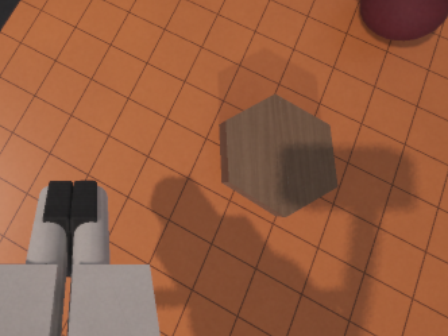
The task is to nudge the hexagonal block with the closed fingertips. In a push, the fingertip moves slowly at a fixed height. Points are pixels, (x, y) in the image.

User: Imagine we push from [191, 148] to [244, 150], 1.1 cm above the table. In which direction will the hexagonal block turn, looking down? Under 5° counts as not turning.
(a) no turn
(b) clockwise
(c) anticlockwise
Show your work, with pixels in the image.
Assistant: In the image, it goes mostly right.
The center of mass is at [275, 154].
The push's line passes through the center of mass.
Pushing right, through the center of mass, slides it with almost no turn.
Answer: a
